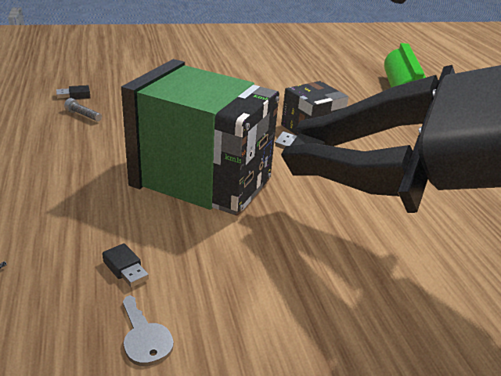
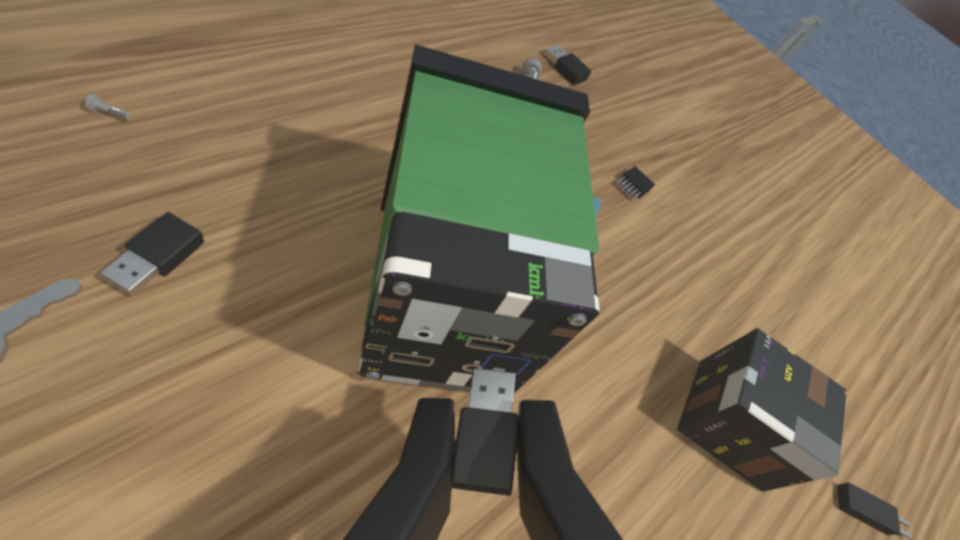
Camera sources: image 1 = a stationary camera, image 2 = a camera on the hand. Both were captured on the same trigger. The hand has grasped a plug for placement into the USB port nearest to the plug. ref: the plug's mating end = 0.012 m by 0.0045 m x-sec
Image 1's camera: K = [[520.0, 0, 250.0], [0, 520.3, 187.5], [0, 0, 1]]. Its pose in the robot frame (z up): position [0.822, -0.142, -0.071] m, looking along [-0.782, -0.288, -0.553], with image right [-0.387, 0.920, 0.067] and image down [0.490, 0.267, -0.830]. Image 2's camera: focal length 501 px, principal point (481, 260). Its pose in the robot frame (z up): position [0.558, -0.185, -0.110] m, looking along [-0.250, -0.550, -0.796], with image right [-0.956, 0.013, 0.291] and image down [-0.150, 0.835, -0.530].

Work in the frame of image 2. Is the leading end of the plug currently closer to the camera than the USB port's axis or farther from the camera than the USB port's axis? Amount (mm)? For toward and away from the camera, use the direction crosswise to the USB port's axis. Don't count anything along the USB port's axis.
Closer, 5 mm
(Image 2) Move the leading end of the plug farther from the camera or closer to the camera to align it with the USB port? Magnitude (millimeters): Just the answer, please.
Farther, 5 mm
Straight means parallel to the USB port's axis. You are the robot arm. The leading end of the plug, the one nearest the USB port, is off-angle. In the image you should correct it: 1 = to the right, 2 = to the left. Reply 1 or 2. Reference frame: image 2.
2
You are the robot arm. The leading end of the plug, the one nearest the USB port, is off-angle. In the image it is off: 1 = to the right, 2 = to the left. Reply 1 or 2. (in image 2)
1
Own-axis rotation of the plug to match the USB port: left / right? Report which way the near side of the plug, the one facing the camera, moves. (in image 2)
Right
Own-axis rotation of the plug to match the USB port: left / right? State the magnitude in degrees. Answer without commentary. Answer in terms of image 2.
Right, 17°
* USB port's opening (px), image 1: (263, 141)
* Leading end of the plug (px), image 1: (279, 138)
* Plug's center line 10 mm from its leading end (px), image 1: (291, 143)
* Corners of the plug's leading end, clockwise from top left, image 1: (282, 131), (283, 135), (274, 146), (274, 141)
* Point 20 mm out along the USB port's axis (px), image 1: (289, 149)
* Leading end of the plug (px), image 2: (494, 373)
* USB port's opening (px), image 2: (489, 345)
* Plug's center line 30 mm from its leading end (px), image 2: (481, 483)
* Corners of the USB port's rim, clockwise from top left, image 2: (472, 338), (511, 344), (506, 351), (468, 345)
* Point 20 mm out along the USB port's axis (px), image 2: (488, 408)
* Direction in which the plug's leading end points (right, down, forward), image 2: [0.12, -0.81, 0.58]
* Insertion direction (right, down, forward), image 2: [0.03, -0.83, 0.56]
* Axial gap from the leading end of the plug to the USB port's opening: 11 mm
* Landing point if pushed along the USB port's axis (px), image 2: (495, 337)
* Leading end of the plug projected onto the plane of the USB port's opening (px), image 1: (264, 134)
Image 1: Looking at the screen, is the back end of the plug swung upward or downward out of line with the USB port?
downward
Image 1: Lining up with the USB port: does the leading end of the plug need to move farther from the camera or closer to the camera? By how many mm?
Farther, 3 mm
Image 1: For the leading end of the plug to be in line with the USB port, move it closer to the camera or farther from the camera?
Farther
